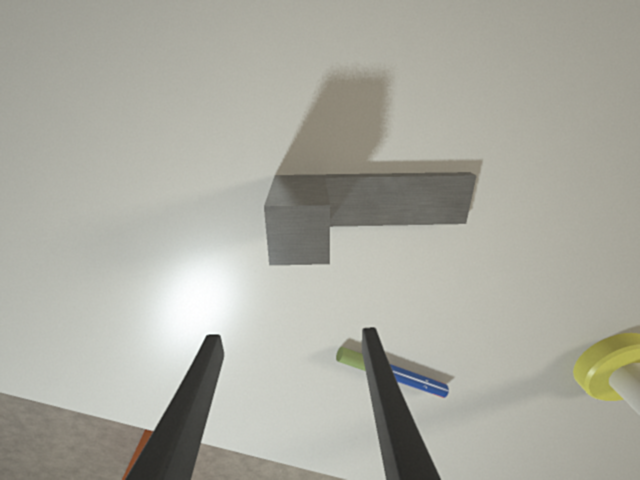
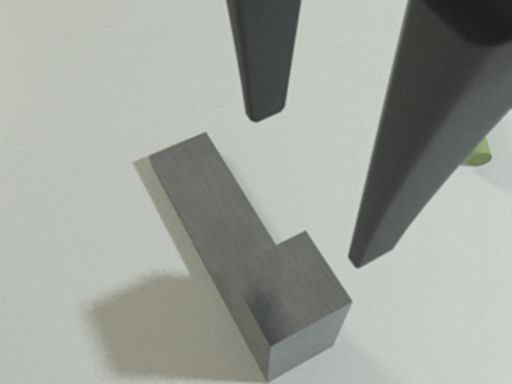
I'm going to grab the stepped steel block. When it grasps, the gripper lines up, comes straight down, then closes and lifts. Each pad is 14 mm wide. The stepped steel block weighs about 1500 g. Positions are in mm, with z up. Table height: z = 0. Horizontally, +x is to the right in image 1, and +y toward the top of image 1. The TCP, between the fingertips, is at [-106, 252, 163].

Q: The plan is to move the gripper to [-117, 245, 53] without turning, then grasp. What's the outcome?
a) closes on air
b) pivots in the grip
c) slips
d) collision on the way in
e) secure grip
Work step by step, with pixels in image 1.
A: Open fingertips: [243, 238] and [322, 236]
Their height above the table: 53 mm
Way in: a finger hits the stepped steel block at [324, 255].
Answer: d

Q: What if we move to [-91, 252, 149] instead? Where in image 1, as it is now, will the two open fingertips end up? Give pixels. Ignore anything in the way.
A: [263, 319] and [389, 314]

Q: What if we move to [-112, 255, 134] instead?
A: [222, 295] and [340, 290]

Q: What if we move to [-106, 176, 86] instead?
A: [262, 343] and [339, 340]

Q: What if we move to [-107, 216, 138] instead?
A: [240, 359] and [347, 354]

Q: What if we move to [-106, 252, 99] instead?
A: [248, 263] and [345, 259]

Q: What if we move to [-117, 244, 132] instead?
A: [216, 311] and [328, 306]

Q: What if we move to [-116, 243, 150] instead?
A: [209, 337] and [333, 331]

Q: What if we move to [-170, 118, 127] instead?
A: [166, 455] and [248, 451]
